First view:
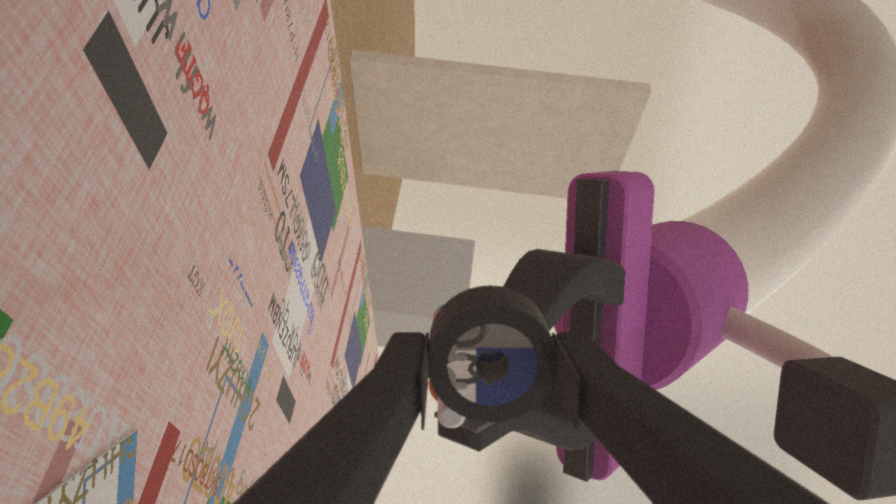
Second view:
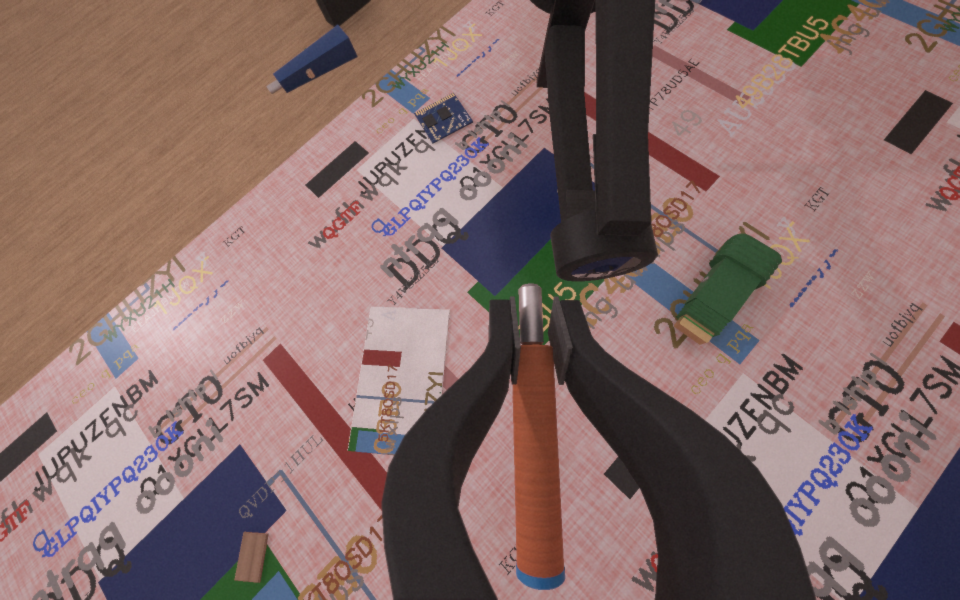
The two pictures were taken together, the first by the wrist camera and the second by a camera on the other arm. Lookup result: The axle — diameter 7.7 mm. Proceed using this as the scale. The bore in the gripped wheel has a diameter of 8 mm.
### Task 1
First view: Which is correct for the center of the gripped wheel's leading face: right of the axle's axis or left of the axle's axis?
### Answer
Right
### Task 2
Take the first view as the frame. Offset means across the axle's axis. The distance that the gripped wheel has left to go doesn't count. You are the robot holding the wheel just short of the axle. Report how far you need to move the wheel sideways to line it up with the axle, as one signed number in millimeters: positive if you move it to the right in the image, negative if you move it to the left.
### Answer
-11.5 mm
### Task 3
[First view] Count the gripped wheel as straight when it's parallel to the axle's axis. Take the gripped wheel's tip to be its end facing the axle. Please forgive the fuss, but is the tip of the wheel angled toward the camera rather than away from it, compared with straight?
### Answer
Yes
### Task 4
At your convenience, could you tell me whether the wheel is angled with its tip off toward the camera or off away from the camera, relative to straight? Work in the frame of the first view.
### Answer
Toward
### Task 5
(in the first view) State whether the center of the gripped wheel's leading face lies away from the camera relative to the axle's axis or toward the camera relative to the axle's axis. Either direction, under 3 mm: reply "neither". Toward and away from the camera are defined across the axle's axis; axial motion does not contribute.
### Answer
Toward
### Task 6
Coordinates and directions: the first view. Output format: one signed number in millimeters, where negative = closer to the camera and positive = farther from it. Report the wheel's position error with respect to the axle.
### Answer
-21.8
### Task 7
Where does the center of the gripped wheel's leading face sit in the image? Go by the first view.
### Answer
(488, 340)
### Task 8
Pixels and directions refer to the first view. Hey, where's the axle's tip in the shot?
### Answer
(451, 416)
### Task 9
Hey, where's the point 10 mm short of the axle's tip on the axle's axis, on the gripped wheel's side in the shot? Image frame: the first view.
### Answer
(451, 434)
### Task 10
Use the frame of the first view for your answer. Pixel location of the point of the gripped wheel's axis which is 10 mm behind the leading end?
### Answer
(491, 357)
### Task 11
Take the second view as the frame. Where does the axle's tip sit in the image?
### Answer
(529, 285)
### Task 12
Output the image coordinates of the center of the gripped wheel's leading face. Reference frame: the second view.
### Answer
(605, 268)
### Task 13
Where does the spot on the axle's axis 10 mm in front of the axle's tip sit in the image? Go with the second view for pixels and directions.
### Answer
(528, 257)
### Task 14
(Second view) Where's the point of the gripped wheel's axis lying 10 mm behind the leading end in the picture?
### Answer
(599, 239)
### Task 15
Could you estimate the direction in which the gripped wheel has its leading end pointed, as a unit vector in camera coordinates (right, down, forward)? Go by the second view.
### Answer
[0.11, 0.97, -0.21]
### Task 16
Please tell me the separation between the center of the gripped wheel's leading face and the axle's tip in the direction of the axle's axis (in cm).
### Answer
0.31 cm
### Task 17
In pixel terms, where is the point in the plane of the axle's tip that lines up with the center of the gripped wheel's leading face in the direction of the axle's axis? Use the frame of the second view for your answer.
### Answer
(606, 277)
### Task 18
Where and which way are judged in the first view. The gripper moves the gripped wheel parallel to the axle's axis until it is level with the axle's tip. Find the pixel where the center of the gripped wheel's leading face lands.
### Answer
(488, 336)
